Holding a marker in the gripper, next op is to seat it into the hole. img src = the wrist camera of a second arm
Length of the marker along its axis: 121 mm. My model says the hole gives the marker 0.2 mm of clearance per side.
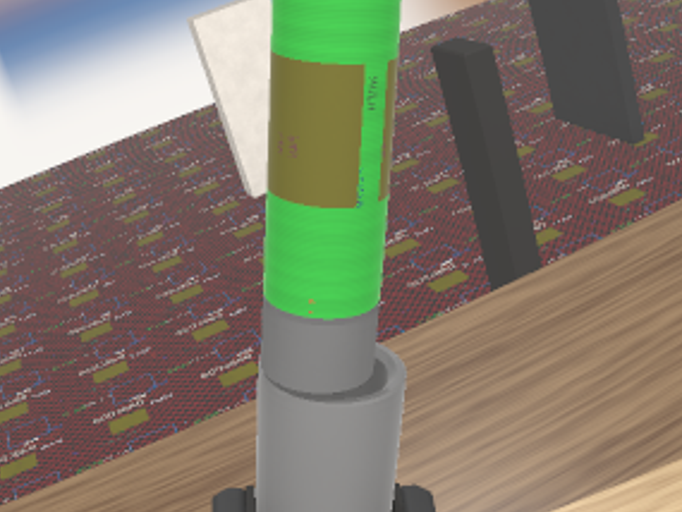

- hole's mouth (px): (332, 365)
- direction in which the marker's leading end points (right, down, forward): [-0.01, 0.93, 0.37]
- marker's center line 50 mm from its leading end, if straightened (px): (330, 8)
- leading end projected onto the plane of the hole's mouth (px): (316, 373)
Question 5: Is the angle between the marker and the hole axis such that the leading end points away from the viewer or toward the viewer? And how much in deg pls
0 deg
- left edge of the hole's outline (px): (276, 362)
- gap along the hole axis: 0.5 mm
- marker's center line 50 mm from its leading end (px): (336, 9)
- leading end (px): (316, 370)
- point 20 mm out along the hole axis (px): (339, 234)
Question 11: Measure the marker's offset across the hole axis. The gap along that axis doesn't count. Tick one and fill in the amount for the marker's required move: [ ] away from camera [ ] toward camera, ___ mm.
Away from camera, 2.4 mm
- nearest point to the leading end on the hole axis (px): (332, 363)
